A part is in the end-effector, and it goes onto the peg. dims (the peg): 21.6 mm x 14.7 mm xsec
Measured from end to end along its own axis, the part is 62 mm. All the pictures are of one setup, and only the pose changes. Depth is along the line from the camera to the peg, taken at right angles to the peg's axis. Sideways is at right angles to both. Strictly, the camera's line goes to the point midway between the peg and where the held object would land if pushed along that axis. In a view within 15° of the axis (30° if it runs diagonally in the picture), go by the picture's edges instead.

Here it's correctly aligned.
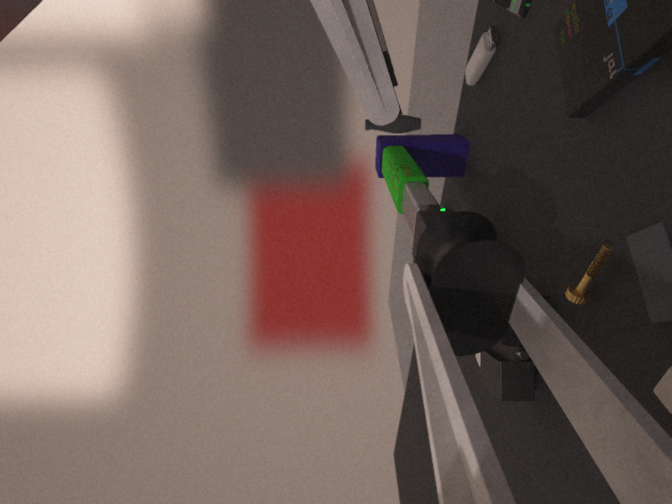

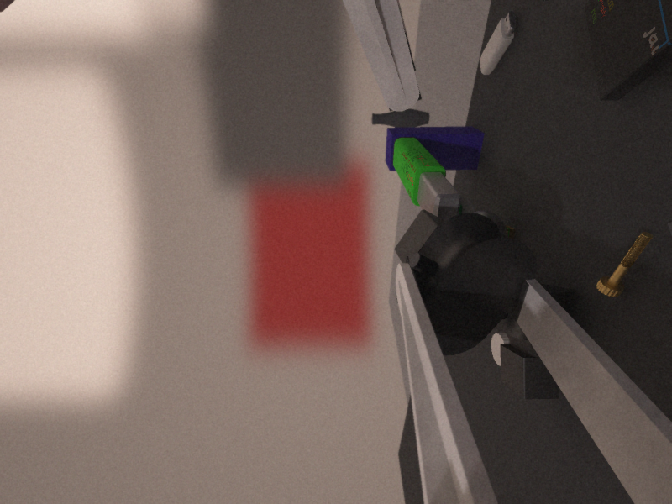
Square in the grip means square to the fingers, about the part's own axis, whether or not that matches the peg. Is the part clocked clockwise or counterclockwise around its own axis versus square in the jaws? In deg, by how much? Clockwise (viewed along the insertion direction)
Clockwise, 31°
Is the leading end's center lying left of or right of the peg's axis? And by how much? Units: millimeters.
Left, 18 mm
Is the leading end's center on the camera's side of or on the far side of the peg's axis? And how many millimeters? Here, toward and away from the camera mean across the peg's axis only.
0 mm
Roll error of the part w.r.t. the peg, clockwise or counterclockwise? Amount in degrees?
Clockwise, 31°
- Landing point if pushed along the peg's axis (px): (418, 230)

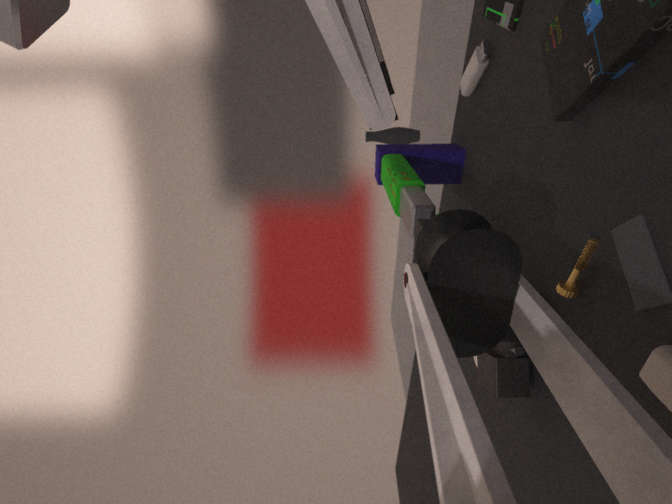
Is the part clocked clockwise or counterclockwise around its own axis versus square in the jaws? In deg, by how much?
0°
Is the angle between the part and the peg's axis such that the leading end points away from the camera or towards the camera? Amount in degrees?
Away, 5°
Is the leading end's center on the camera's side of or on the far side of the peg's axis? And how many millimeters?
Far side, 3 mm
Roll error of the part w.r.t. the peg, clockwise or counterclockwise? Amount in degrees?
0°
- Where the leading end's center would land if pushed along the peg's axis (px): (424, 227)

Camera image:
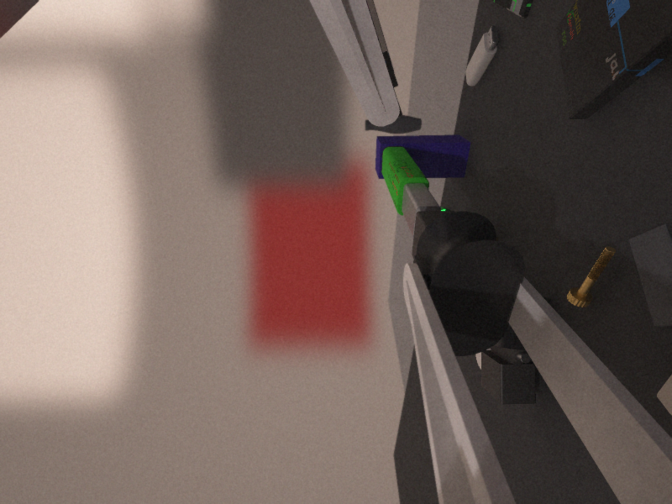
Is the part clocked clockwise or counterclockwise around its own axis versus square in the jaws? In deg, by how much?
0°
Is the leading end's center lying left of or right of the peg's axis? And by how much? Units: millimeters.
0 mm
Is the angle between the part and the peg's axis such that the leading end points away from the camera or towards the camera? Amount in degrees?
0°
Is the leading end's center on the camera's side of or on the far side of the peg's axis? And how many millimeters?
0 mm
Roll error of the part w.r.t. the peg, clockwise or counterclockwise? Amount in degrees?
0°
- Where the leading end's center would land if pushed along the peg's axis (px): (427, 224)

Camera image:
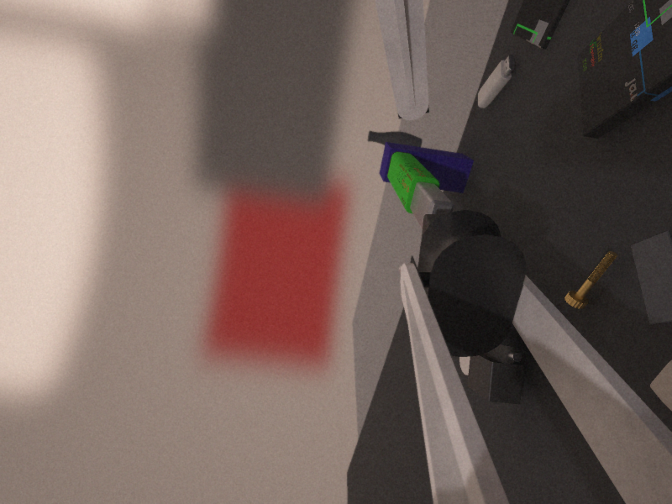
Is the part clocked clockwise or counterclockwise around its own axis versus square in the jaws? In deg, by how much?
0°
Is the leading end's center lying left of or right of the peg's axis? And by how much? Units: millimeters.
Left, 5 mm
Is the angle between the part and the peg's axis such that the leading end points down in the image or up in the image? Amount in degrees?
0°
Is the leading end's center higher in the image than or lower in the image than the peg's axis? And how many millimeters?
Lower, 3 mm
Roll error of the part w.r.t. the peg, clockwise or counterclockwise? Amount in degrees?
Counterclockwise, 9°
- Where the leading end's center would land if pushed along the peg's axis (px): (430, 223)

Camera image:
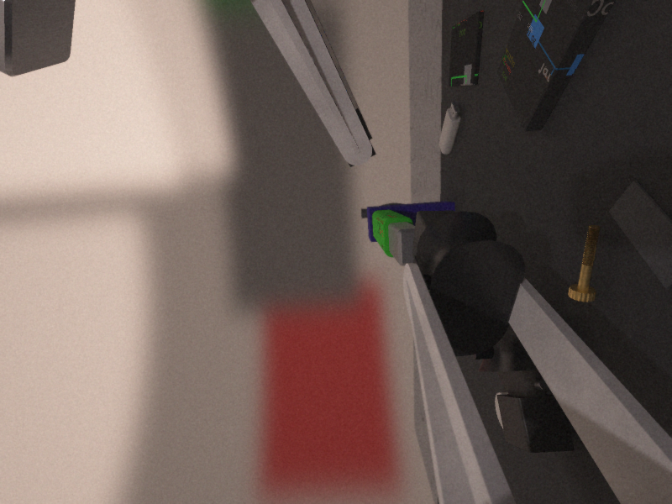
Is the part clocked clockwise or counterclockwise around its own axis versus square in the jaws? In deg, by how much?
0°
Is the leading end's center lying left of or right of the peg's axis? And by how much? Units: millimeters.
Right, 11 mm
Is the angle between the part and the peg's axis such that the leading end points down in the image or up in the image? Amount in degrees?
Up, 20°
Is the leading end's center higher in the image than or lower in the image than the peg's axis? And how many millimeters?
Higher, 9 mm
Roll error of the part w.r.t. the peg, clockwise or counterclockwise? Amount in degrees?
Clockwise, 4°
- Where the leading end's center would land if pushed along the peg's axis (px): (430, 232)

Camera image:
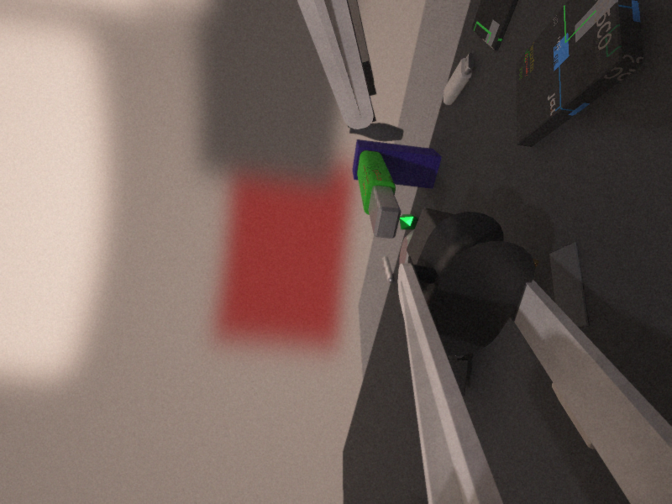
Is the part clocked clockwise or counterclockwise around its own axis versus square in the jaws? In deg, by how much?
Clockwise, 15°
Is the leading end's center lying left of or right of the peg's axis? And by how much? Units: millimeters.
Right, 22 mm
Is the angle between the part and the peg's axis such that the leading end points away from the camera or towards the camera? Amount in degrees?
Towards, 1°
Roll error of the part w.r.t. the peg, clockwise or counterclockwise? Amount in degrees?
Clockwise, 7°
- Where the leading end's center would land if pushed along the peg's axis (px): (420, 213)
